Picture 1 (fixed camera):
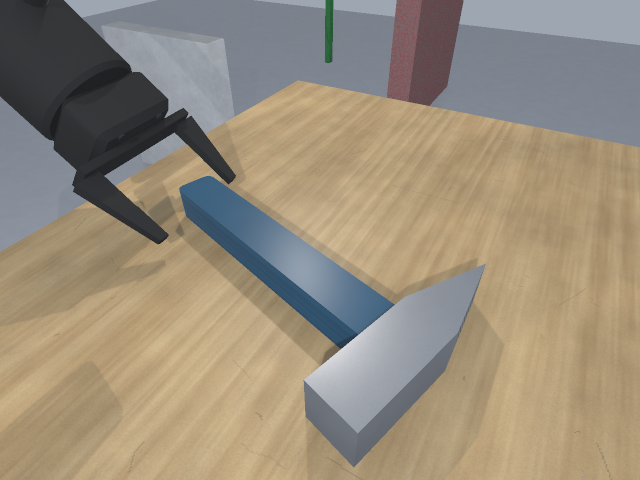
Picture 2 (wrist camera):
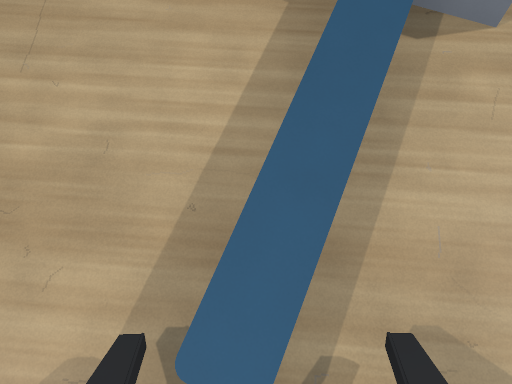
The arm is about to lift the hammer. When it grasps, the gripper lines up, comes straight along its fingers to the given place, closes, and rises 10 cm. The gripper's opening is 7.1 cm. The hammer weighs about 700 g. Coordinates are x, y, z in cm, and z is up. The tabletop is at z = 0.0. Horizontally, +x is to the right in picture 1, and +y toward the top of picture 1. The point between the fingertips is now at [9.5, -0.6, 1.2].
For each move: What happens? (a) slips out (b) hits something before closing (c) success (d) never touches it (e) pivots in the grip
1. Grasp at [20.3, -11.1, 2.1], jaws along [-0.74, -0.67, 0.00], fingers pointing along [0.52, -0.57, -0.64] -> c
